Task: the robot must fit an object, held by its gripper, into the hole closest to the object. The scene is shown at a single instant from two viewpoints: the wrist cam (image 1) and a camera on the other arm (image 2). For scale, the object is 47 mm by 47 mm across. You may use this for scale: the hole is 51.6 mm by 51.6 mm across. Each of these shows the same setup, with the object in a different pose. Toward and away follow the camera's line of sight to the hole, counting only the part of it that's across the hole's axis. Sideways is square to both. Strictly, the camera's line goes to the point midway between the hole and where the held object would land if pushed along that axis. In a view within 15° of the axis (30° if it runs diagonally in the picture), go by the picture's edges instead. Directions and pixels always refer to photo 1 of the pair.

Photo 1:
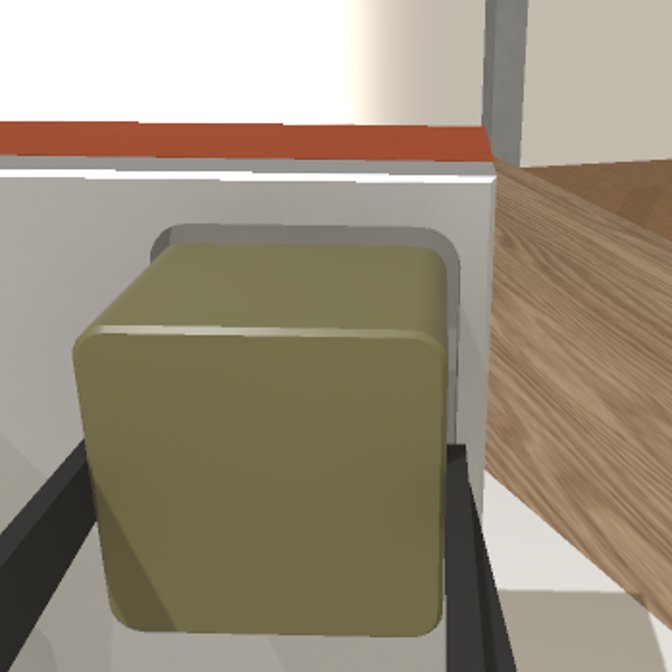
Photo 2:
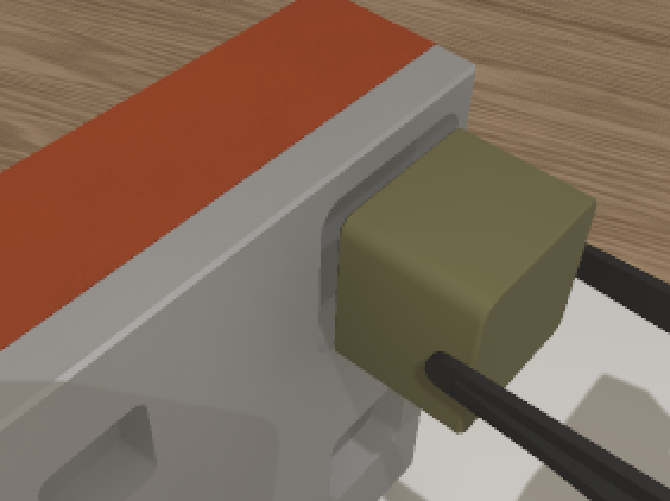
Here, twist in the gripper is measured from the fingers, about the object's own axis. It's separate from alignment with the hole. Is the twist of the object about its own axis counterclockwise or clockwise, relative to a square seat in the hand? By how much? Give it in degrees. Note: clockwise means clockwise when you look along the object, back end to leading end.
0°
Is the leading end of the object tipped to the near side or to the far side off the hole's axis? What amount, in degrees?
0°
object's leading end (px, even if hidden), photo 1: (307, 376)
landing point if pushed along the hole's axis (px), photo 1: (309, 369)
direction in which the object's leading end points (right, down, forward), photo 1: [0.02, -0.38, 0.93]
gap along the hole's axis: 3 mm

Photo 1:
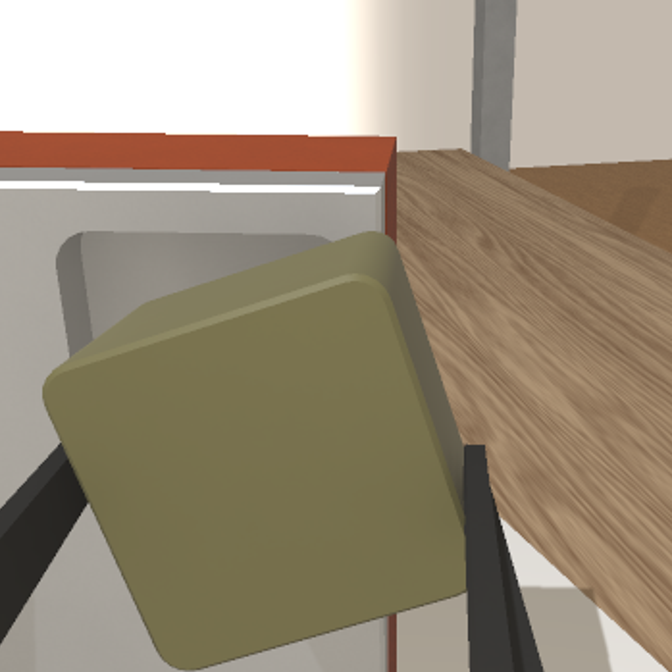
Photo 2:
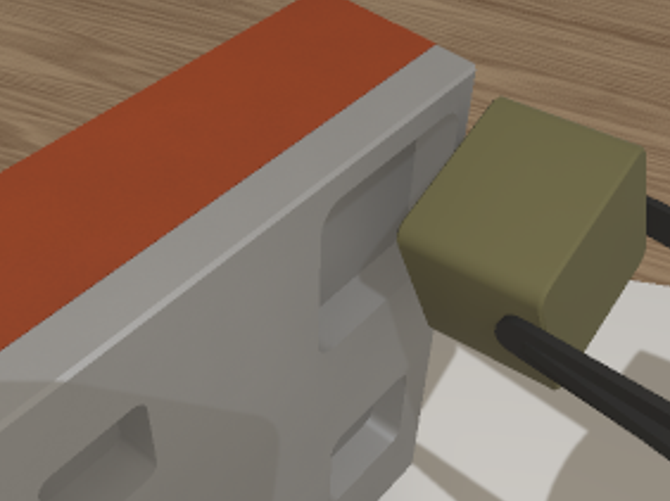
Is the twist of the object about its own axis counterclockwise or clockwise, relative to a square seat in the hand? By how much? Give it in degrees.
counterclockwise, 19°
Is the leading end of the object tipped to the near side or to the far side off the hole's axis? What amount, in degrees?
far side, 7°
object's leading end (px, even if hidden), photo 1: (303, 394)
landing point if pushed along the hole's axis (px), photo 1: (311, 371)
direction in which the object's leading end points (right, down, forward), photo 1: [0.00, -0.26, 0.96]
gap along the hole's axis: 10 mm

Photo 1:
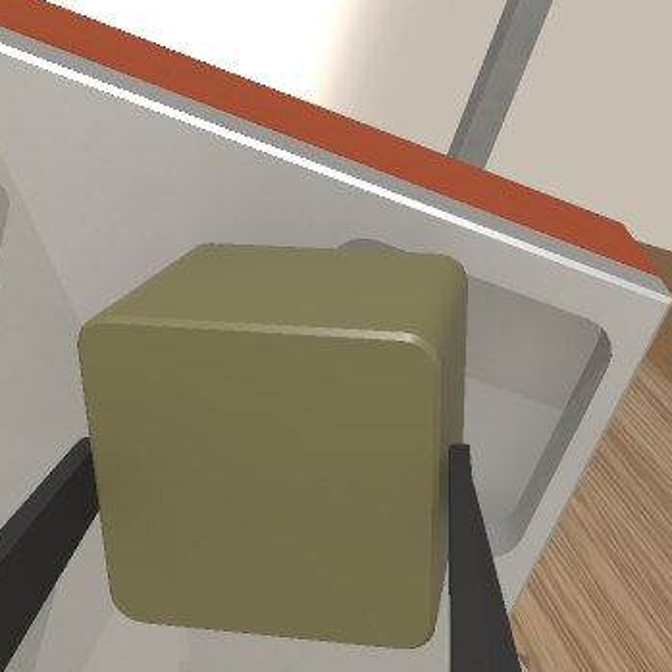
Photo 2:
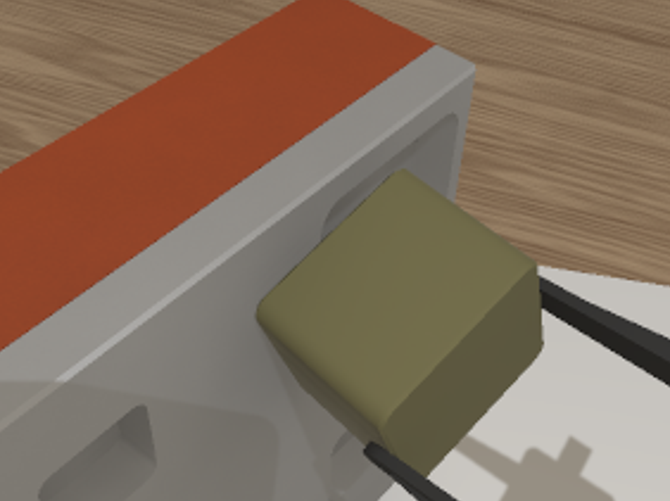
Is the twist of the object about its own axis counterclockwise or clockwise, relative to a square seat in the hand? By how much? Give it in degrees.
0°
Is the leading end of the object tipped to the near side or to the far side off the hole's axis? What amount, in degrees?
far side, 1°
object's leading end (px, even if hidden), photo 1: (328, 380)
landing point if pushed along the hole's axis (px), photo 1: (330, 372)
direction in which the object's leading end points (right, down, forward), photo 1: [0.13, -0.35, 0.93]
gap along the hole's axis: 3 mm

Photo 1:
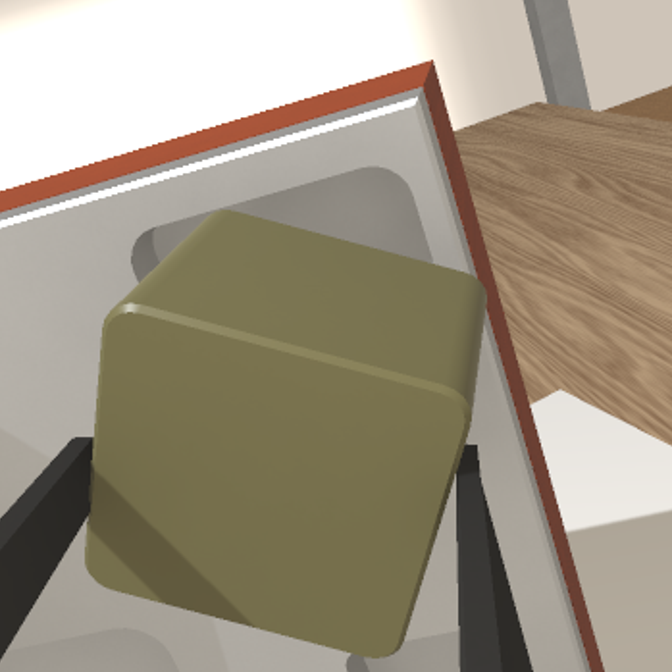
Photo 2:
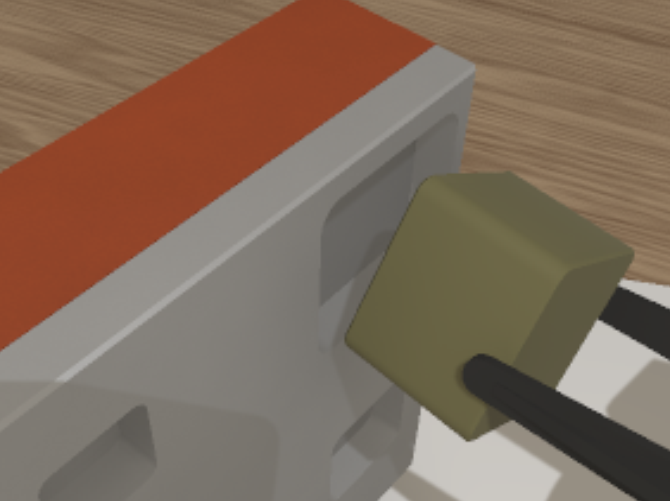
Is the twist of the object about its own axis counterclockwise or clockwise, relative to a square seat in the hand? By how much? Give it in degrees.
clockwise, 13°
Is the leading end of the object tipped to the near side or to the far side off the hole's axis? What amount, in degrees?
near side, 4°
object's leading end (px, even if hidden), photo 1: (323, 366)
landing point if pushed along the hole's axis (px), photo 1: (332, 341)
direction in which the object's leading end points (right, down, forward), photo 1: [0.11, -0.44, 0.89]
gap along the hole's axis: 10 mm
